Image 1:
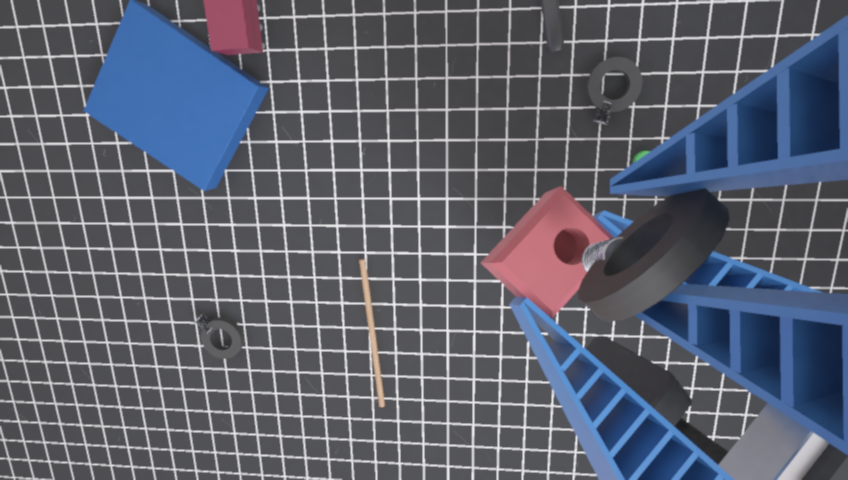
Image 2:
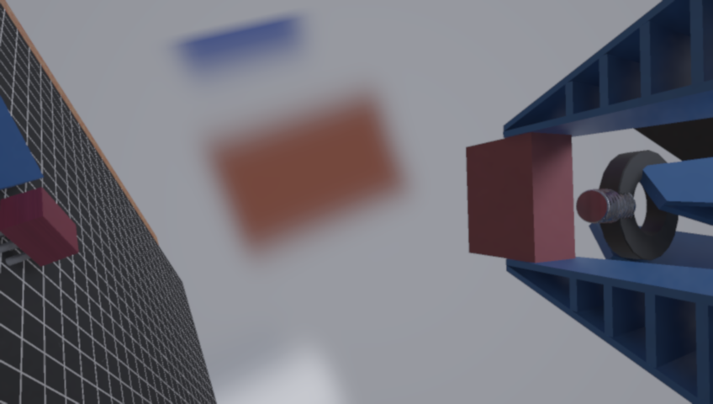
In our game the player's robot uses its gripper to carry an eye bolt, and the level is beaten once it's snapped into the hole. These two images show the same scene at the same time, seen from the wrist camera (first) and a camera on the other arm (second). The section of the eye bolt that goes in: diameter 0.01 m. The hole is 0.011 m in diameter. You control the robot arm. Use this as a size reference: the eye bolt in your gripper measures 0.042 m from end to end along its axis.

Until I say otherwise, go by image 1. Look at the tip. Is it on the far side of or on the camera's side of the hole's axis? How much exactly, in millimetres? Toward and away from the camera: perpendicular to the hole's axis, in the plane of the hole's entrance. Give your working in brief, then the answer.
Image 1: tip at (599, 260), hole at (571, 246)
Image 2: tip at (591, 206), hole at (545, 212)
Let g be the gap along the axis, d the offset away from image 1's camera, and s the offset downward in image 1
s ≈ 4.3 mm
In image 1 it looks 6.7 mm out along the axis: 0.38 g + 0.93 d - 0.04 s = 6.7
In image 2 it looks 11.8 mm out along the axis: 0.66 g + 0.5 d + 0.56 s = 11.8
Solving: g = 12.5 mm, d = 2.3 mm
=> 2.3 mm to the far side

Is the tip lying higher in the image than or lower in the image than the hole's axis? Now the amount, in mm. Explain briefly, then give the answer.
Tip at (599, 260), hole at (571, 246)
Gap along the axis ≈ 12.4 mm
Pushed straight in, it lands at (580, 260)
Its miss has a component of 14.9 px down in the image
Scale that way ≈ 3.42 px/mm
Offset = 14.9 / 3.42 = 4.4 mm
=> 4.4 mm lower

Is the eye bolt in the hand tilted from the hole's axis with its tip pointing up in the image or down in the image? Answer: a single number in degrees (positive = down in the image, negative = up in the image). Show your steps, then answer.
Tip at (599, 260)
30 mm back along its center line: (660, 252)
If it were straight, that would be at (666, 260)
The difference has a component of 8.2 px up in the image
At about 4.94 px/mm, that's 8.2 / 4.94 = 1.7 mm
Its rear end leans asin(1.7 / 30) = 3° that way, so its tip points down in the image
=> 3

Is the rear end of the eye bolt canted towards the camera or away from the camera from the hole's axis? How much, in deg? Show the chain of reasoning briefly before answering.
If it were straight, the eye bolt would be seen about 25° from end-on
It's seen about 23° from end-on
Its rear end leans 25 - 23 = 2° towards the camera, so its tip points away from the camera
=> 2 degrees towards
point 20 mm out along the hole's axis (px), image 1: (603, 243)
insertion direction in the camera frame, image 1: [-0.09, 0.04, 0.99]
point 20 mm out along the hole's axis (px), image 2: (593, 210)
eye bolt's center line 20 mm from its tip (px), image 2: (631, 205)
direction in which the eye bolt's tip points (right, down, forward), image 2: [-0.89, 0.01, -0.46]
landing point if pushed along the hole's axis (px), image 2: (559, 207)

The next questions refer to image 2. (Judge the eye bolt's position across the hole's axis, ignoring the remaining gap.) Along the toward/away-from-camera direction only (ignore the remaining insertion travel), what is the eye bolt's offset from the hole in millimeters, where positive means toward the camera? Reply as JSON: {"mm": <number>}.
{"mm": 4.8}

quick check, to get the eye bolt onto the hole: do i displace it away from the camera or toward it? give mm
away from the camera, 4.8 mm
